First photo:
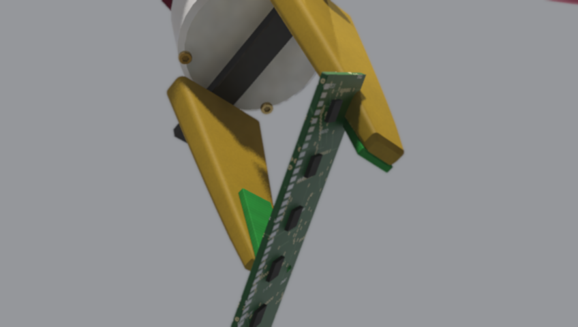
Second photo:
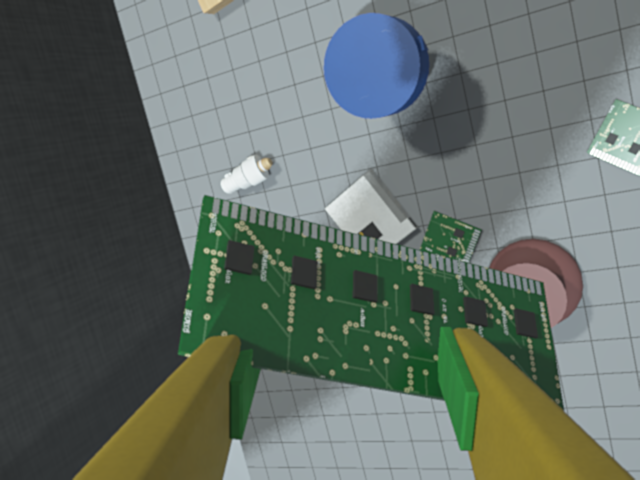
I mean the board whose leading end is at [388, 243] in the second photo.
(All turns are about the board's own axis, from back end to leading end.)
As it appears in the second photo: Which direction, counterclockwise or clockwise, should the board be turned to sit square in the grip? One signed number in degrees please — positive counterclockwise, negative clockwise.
23
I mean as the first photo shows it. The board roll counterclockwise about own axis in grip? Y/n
Yes
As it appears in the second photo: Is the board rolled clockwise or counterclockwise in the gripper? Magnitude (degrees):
23° clockwise
